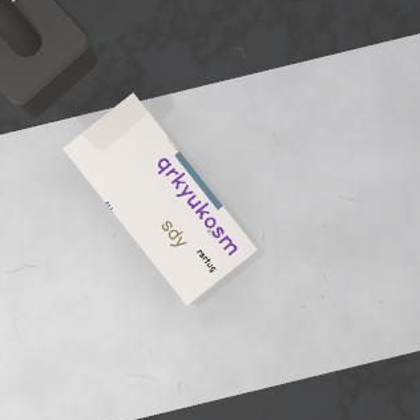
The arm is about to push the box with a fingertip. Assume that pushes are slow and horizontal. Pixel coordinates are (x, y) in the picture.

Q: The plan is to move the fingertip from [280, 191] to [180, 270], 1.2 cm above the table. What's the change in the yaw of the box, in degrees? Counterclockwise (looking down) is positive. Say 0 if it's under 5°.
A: -47
